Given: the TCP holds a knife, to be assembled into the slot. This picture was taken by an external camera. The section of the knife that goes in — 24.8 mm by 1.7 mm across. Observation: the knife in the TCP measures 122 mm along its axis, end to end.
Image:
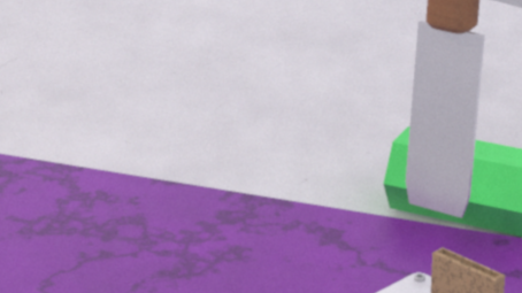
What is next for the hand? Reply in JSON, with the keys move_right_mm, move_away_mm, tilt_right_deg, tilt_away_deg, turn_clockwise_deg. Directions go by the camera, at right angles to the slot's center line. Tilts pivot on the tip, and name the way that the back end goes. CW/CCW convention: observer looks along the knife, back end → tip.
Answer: {"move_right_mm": 12.5, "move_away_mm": -7.9, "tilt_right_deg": -2, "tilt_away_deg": -5, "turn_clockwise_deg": 12}
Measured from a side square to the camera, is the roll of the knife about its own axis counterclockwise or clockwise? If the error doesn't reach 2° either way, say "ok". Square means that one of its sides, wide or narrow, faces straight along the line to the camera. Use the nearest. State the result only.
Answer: Clockwise
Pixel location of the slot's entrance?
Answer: [468, 263]
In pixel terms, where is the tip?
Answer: [435, 210]
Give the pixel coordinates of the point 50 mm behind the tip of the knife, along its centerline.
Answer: [447, 74]
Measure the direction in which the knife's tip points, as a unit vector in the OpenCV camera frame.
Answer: [-0.08, 0.96, 0.26]
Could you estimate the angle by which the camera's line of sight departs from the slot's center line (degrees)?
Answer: 62°
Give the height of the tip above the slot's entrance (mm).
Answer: 15.8 mm
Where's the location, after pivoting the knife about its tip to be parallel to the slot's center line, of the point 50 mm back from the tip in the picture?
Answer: [442, 78]
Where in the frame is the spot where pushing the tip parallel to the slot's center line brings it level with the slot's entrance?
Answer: [433, 250]
